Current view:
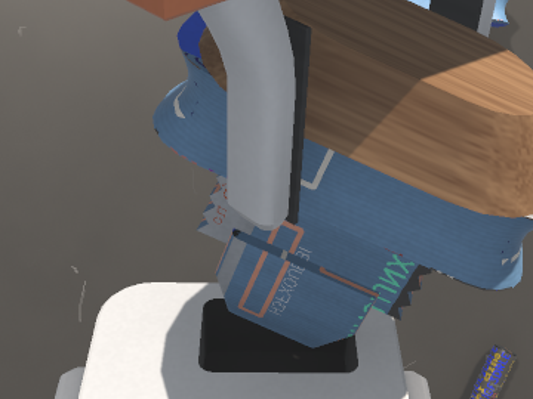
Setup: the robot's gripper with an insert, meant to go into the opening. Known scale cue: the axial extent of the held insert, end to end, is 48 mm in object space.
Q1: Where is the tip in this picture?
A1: (278, 310)
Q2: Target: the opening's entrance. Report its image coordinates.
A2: (278, 334)
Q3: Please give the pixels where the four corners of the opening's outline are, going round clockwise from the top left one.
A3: (203, 298), (350, 300), (359, 373), (197, 371)
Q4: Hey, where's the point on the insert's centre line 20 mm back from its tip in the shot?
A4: (327, 213)
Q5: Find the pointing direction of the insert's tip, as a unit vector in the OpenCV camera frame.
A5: [-0.35, 0.74, 0.58]
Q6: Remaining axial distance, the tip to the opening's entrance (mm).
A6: 2.4 mm
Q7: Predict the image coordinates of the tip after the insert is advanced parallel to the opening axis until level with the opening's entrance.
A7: (277, 321)
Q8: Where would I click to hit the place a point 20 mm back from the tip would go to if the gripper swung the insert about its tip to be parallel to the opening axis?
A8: (284, 204)
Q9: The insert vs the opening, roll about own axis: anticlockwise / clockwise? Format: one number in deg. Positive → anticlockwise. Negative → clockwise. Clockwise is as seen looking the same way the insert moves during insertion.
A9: -15
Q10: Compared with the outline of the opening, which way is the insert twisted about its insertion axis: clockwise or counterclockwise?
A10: It's twisted clockwise.
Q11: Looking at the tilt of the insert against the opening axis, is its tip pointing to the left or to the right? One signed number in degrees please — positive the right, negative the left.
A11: -17
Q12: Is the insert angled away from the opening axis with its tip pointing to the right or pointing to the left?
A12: Left
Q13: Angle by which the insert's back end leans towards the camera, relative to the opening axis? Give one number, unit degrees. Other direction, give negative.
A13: 1
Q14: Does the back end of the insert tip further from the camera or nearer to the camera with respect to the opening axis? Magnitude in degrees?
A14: 1 degree nearer
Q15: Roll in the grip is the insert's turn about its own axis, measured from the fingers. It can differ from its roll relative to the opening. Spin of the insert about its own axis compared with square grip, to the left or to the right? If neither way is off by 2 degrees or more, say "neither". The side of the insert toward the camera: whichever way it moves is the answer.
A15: Right
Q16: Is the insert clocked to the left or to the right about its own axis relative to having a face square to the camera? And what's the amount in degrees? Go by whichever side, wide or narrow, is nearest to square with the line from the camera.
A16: 5 degrees right
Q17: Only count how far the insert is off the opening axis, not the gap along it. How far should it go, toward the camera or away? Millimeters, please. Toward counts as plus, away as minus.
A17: +2.6 mm
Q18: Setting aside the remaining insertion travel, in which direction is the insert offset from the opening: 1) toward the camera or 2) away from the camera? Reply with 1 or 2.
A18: 2
